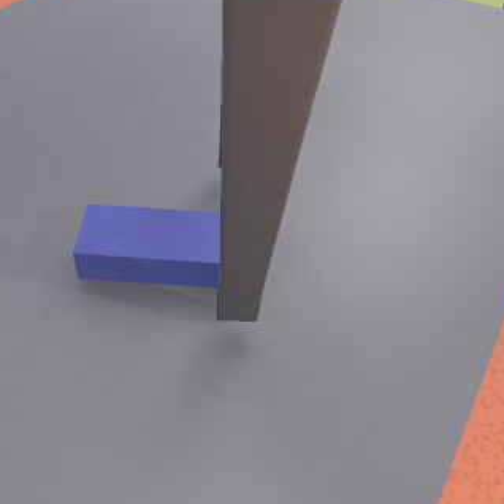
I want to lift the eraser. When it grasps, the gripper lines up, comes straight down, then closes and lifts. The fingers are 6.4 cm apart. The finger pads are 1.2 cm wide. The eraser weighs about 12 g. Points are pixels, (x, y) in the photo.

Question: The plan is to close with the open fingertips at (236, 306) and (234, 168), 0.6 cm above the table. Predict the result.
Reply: It's held firmly, and lifts cleanly.
